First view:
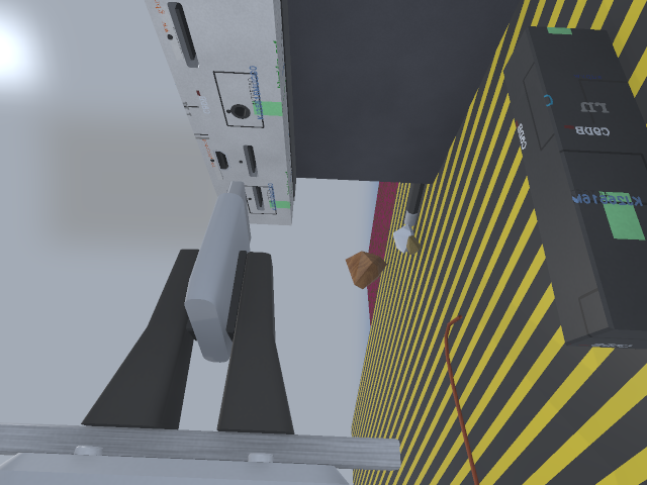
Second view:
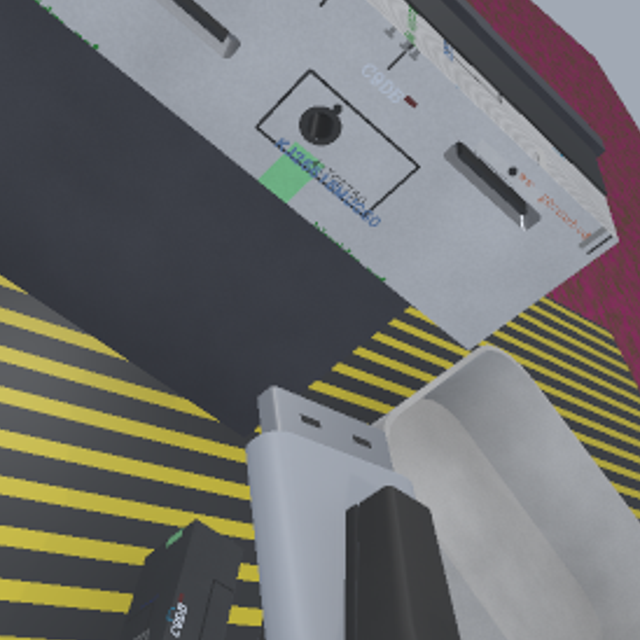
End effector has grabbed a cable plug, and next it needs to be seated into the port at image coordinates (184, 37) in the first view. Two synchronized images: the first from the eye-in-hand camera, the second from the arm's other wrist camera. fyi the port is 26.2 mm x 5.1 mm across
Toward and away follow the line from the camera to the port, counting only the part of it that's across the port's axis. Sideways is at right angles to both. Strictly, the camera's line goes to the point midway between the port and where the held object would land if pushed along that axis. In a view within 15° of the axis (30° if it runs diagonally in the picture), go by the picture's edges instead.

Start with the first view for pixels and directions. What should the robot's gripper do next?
Tilt the cable plug's back end 6° to the right and 16° away from the viewer, pivoting on its tip. Shift the cable plug 30.8 mm to the left and 6.6 mm toward the viewer. Then guide it straight in.
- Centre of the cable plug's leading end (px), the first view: [241, 211]
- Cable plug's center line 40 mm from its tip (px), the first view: [214, 311]
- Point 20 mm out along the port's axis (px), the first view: [173, 75]
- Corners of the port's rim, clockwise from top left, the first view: [166, 1], [181, 2], [200, 68], [187, 67]
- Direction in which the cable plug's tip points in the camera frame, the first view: [0.03, -0.71, 0.70]
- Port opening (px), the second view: [493, 187]
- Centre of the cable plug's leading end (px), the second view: [323, 415]
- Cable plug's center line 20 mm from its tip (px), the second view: [342, 523]
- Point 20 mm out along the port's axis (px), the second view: [499, 238]
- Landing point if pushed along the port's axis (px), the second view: [348, 215]
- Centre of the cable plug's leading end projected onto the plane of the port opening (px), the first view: [261, 79]
